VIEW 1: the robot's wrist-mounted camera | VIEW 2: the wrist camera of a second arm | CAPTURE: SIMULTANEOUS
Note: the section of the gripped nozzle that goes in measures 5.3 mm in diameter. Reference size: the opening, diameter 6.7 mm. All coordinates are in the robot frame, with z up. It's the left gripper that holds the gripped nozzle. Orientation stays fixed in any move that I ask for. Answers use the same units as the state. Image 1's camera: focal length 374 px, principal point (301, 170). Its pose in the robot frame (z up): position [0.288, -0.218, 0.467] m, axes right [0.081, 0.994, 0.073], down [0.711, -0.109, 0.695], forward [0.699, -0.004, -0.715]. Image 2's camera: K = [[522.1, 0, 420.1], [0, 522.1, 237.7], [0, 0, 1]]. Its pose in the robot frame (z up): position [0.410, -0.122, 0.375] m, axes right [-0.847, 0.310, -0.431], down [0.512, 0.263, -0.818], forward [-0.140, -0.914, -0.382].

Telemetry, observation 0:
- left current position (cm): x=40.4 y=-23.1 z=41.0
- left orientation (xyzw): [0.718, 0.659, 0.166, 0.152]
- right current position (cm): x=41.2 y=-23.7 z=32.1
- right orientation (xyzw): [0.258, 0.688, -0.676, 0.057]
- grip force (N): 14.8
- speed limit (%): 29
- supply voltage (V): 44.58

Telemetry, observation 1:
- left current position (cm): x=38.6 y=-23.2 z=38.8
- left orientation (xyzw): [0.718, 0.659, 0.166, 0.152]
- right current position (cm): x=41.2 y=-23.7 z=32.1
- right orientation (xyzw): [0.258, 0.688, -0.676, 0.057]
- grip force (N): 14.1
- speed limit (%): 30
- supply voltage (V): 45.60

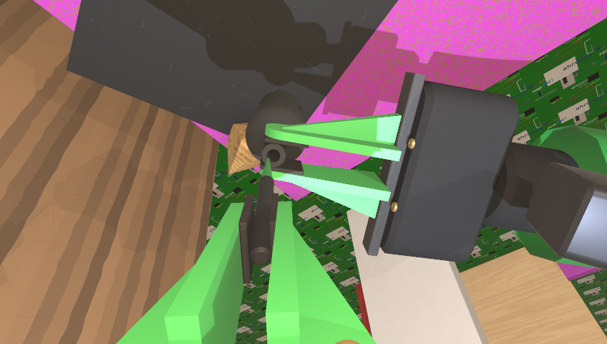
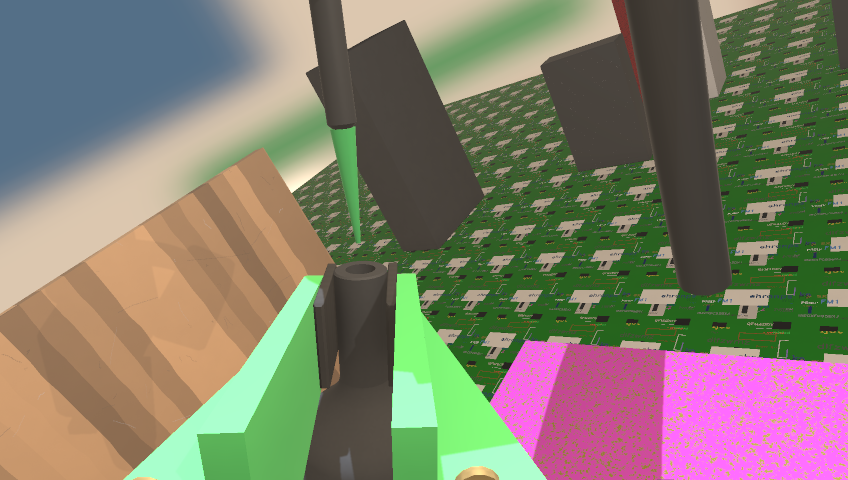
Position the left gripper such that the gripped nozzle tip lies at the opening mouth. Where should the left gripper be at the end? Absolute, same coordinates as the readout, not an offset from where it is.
x=38.9 y=-23.0 z=38.3
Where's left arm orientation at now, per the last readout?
[0.718, 0.659, 0.166, 0.152]
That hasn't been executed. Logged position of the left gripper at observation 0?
x=40.4 y=-23.1 z=41.0
